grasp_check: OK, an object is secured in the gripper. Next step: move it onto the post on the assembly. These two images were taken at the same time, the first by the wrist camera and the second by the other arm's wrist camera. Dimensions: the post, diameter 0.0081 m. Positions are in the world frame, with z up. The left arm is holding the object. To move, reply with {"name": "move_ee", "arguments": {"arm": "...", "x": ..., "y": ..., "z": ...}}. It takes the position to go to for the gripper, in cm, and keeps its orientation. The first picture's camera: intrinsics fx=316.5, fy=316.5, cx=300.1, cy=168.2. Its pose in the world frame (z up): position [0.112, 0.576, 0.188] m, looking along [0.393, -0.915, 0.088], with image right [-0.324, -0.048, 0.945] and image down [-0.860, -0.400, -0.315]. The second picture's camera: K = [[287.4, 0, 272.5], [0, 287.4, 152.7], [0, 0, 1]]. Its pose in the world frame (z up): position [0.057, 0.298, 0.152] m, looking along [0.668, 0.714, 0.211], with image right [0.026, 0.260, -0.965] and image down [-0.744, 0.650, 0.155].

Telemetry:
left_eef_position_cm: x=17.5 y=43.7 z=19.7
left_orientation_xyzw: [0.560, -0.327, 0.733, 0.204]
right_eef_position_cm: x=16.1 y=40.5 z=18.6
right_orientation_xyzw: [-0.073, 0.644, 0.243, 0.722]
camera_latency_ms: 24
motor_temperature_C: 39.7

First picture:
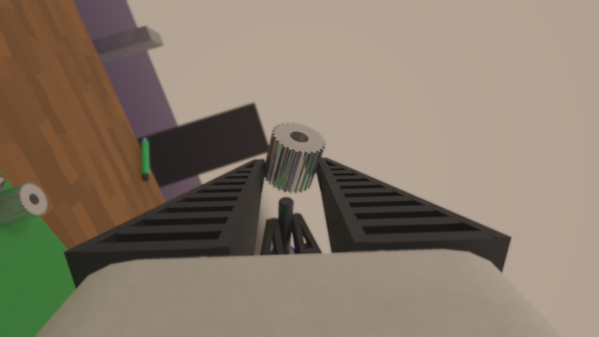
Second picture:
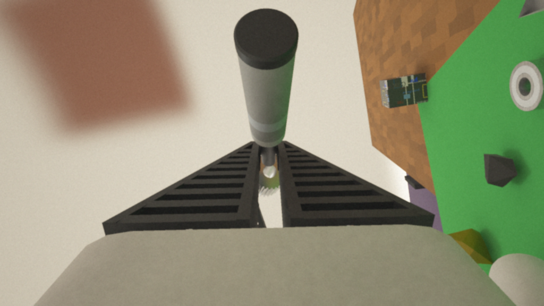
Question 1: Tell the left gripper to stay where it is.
{"name": "move_ee", "arguments": {"arm": "left", "x": 17.5, "y": 43.7, "z": 19.7}}

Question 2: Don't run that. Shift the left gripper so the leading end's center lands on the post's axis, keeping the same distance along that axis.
{"name": "move_ee", "arguments": {"arm": "left", "x": 17.7, "y": 43.6, "z": 19.7}}
